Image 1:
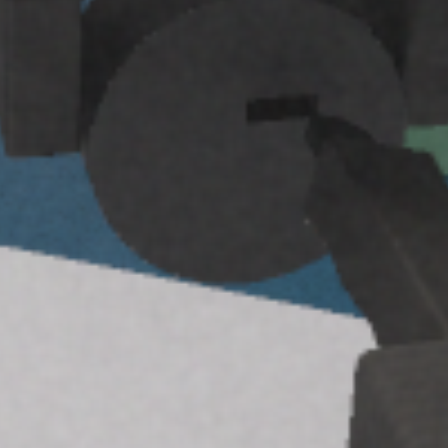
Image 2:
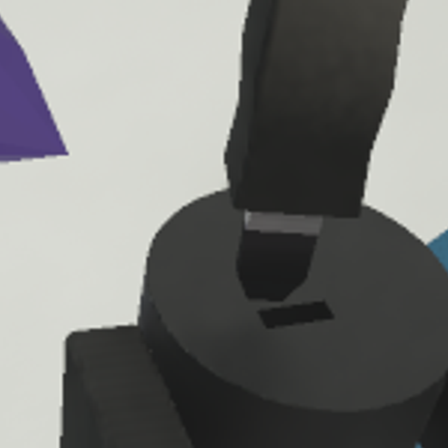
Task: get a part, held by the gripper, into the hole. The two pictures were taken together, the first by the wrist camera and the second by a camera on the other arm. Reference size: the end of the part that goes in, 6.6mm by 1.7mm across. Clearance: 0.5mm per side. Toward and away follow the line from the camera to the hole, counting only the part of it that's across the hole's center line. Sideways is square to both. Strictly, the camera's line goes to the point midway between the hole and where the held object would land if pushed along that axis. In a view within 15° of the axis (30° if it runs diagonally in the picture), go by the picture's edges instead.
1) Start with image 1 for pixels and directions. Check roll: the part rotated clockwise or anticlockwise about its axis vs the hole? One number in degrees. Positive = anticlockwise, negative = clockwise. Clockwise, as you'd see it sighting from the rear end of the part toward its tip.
-15.5
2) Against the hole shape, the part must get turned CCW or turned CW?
CCW
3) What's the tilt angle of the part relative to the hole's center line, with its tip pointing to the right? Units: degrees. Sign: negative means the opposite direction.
0.0
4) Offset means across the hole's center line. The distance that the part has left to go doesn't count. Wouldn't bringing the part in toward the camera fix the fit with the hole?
Yes
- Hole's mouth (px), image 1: (282, 108)
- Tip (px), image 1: (326, 119)
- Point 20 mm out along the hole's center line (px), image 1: (343, 208)
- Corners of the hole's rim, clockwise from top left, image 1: (246, 100), (318, 93), (317, 116), (246, 123)
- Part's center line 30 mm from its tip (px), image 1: (430, 282)
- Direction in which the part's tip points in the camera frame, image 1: [-0.07, -0.53, 0.84]
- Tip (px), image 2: (264, 297)
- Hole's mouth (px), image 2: (296, 314)
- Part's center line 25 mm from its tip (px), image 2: (315, 64)
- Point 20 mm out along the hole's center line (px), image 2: (341, 141)
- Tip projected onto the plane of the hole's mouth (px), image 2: (259, 317)
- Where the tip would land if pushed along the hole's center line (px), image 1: (319, 108)
